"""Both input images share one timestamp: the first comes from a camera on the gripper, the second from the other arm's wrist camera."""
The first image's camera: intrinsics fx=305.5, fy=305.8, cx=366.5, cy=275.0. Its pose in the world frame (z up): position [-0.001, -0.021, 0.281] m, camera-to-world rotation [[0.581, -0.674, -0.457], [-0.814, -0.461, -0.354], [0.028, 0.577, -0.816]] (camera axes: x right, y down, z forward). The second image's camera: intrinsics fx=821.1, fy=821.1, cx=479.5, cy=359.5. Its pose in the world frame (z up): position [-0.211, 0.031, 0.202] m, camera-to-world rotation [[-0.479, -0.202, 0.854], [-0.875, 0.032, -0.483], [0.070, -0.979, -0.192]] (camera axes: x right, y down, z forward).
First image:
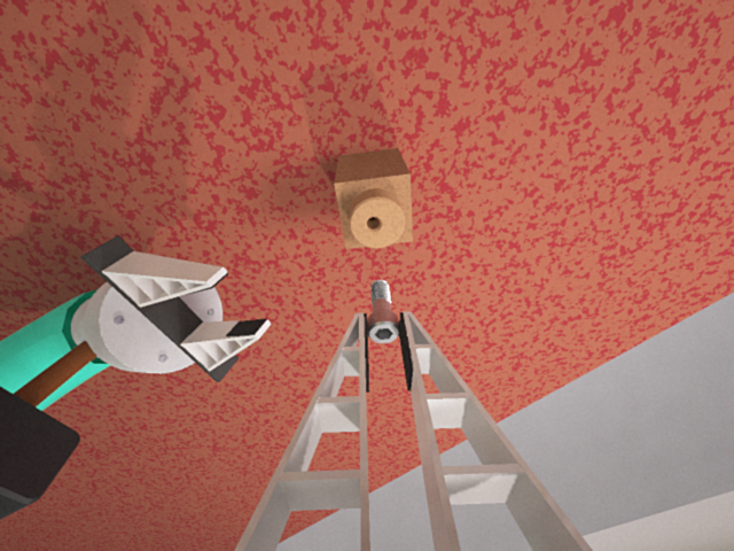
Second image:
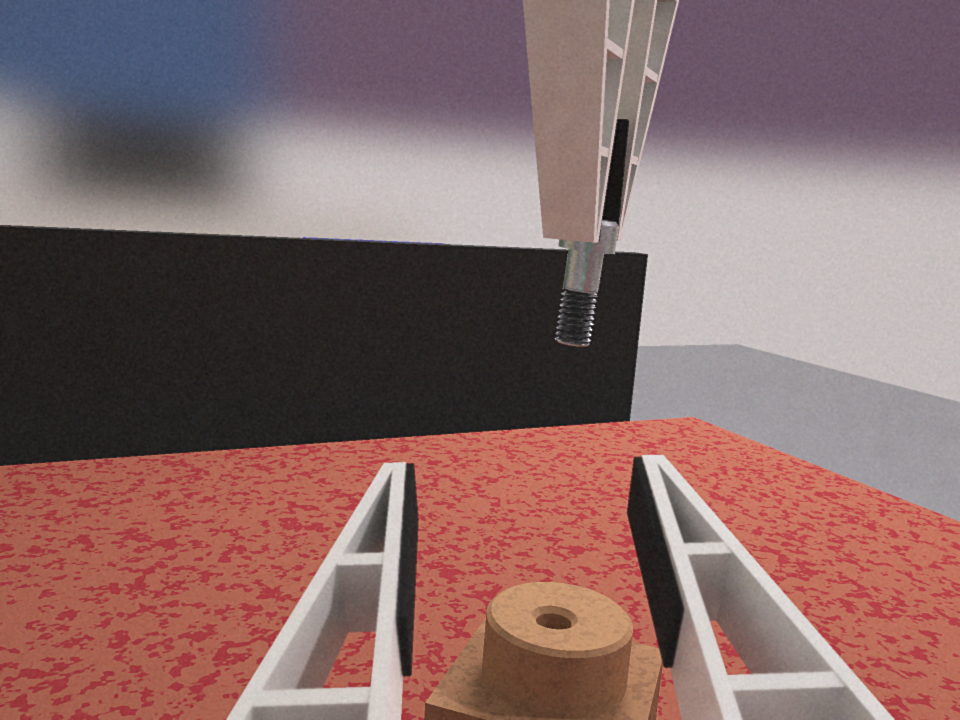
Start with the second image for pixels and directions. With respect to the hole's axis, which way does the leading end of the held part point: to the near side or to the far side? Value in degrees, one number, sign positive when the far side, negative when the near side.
1

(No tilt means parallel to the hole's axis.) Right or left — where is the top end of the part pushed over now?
It is pushed over to the right.

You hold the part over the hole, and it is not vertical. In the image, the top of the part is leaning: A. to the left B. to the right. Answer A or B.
B

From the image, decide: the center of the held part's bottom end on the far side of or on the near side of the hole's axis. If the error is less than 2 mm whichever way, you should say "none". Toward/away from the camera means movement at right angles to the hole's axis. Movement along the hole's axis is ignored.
none
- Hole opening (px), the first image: (373, 224)
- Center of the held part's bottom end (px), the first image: (379, 286)
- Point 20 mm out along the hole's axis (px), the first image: (374, 239)
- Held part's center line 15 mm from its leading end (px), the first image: (381, 310)
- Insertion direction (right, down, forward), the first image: [-0.03, -0.58, 0.82]
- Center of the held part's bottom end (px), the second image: (572, 342)
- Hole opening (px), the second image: (554, 617)
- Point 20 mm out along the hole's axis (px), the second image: (561, 538)
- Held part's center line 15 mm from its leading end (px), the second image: (582, 276)
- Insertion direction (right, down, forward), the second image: [-0.07, 0.98, 0.19]
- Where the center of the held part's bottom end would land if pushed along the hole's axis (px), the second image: (546, 615)
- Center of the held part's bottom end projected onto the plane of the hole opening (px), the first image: (372, 221)

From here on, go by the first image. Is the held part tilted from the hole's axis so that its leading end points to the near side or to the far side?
Near side

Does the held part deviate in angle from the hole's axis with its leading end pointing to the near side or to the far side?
Near side
